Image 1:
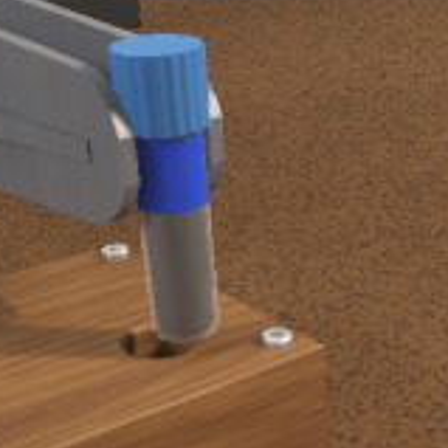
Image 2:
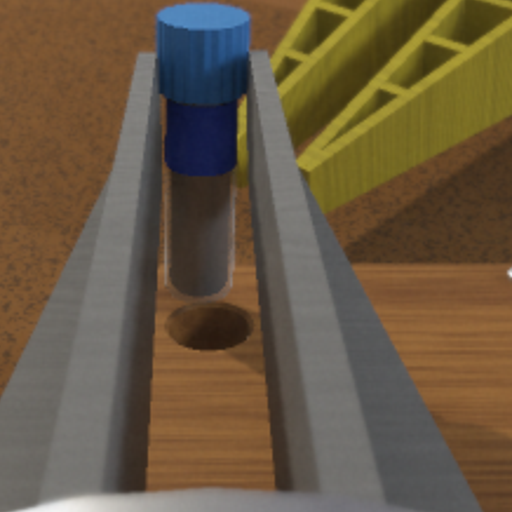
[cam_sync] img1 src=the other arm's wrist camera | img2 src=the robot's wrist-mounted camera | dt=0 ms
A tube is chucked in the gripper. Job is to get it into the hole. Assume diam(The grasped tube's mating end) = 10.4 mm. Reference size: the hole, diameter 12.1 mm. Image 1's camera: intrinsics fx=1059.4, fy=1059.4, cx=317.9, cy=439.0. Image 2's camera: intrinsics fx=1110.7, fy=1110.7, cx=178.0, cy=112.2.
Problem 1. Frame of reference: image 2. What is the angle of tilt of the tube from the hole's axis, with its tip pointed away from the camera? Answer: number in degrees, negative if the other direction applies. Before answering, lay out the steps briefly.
If it were straight, the tube would be seen about 59° from end-on
It's seen about 60° from end-on
Its upper end leans 60 - 59 = 1° away from the camera, so its tip points toward the camera
=> -1

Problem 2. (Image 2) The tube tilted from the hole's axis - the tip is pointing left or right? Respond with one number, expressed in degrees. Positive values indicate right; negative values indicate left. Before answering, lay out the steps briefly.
Tip at x=198, y=287
30 mm back along its center line: x=201, y=104
If it were straight, that would be at x=194, y=105
The difference has a component of 7.4 px right
At about 7.01 px/mm, that's 7.4 / 7.01 = 1.1 mm
Its upper end leans asin(1.1 / 30) = 2° that way, so its tip points left
=> -2

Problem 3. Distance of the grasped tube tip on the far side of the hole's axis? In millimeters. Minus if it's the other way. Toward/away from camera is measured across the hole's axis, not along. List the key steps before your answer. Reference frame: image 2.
Image 2: tip at x=198, y=287, hole at x=209, y=325
Image 1: tip at x=186, y=329, hole at x=160, y=340
Let g be the gap along the axis, d the offset away from image 2's camera, and s the offset to the right in image 2
s ≈ -1.5 mm
In image 2 it looks 5.6 mm out along the axis: 0.84 g + 0.54 d = 5.6
In image 1 it looks 1.3 mm out along the axis: 0.9 g - 0.36 d - 0.23 s = 1.3
Solving: g = 3.2 mm, d = 5.4 mm
=> 5.4
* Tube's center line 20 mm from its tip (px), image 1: x=173, y=208
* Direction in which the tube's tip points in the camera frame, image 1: [0.03, 0.84, 0.55]
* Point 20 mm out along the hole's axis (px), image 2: x=207, y=205
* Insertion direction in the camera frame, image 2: [0.03, 0.93, 0.38]
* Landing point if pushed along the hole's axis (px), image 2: x=198, y=305
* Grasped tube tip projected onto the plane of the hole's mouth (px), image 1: x=188, y=348

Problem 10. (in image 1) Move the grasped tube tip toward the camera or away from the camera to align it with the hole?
Away

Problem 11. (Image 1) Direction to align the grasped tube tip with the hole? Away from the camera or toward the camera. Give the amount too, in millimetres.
3.7 mm away
